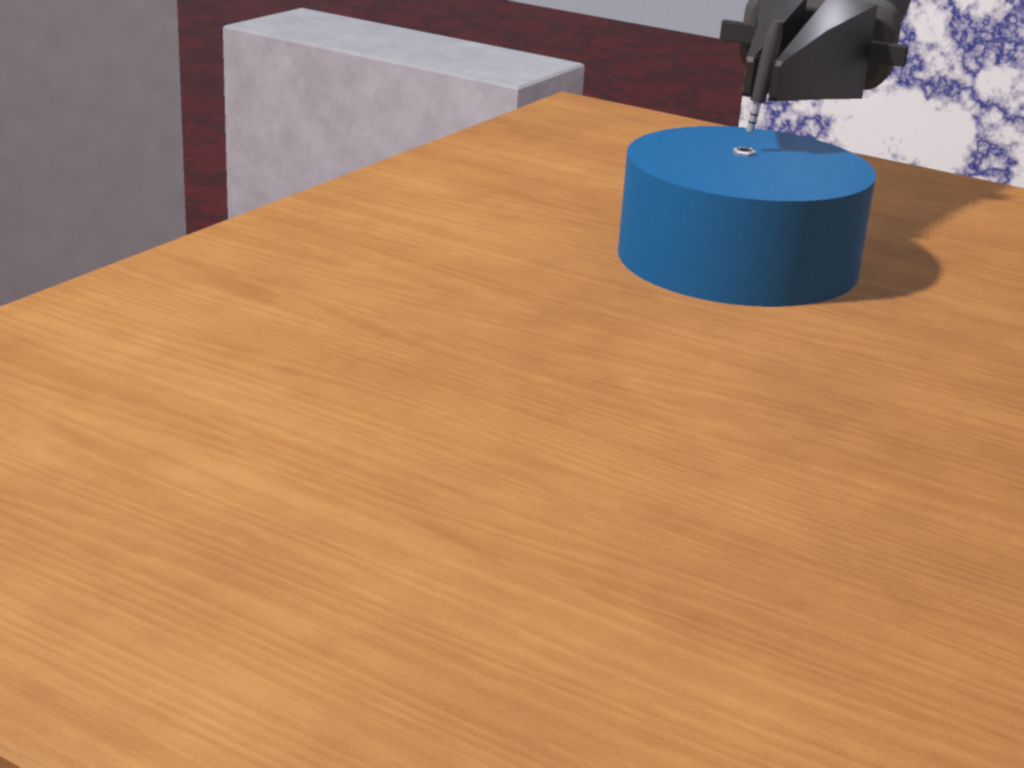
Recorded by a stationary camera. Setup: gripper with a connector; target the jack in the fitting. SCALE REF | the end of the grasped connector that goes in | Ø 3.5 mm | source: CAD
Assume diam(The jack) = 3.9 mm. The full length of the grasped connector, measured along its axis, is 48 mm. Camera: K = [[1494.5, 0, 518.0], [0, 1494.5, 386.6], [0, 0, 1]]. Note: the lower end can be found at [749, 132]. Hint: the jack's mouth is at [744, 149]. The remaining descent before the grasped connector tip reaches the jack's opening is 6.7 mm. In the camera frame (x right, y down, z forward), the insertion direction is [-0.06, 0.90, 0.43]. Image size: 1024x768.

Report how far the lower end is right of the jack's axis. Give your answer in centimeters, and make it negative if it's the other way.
+0.12
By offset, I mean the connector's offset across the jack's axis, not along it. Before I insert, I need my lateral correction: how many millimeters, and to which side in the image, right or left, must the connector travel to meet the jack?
1.2 mm, left
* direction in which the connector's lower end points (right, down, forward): [-0.17, 0.87, 0.46]
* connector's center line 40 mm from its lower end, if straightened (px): [761, 38]
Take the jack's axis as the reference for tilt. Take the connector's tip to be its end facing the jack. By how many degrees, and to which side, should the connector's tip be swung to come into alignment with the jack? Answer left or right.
6.6 degrees, right
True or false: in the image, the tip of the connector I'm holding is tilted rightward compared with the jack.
False
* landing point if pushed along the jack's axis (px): [747, 147]
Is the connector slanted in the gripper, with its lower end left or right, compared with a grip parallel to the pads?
left
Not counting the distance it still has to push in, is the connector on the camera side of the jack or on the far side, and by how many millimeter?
On the far side, 4.2 mm.
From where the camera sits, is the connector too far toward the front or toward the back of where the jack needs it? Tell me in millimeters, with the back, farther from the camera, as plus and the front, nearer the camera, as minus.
+4.2 mm
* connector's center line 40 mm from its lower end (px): [772, 40]
